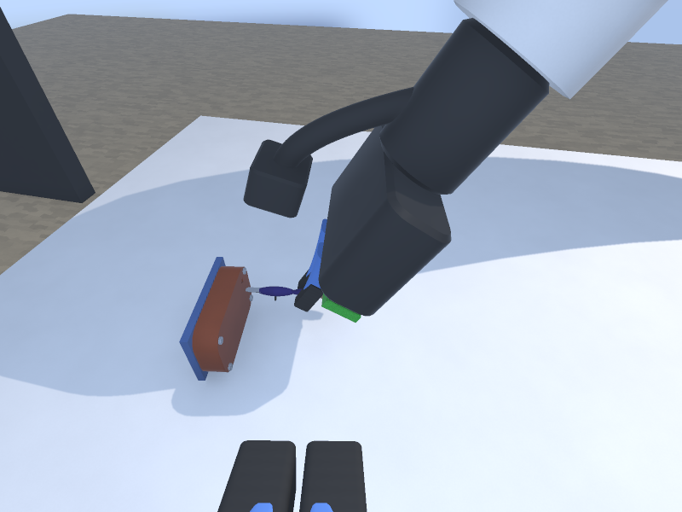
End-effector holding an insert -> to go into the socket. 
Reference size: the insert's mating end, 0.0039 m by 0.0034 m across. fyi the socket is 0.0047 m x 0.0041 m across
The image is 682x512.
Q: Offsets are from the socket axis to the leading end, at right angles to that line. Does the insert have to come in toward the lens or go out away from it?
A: in

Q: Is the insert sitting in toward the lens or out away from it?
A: out

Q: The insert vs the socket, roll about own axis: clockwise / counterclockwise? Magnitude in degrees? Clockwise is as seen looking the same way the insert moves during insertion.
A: Can't tell exactly from this view: probably between 75° clockwise and 9° counterclockwise. A closer look or another angle would help.

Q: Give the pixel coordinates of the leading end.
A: (245, 290)

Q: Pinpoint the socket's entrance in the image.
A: (242, 280)

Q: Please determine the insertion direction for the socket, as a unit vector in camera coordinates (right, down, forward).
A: [-1.00, -0.03, 0.04]

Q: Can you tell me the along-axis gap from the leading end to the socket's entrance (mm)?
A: 1

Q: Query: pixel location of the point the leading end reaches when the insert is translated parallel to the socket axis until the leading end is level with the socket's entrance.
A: (244, 290)

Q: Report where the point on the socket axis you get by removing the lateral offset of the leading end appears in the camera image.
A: (243, 280)

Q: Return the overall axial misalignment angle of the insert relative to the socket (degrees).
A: 0
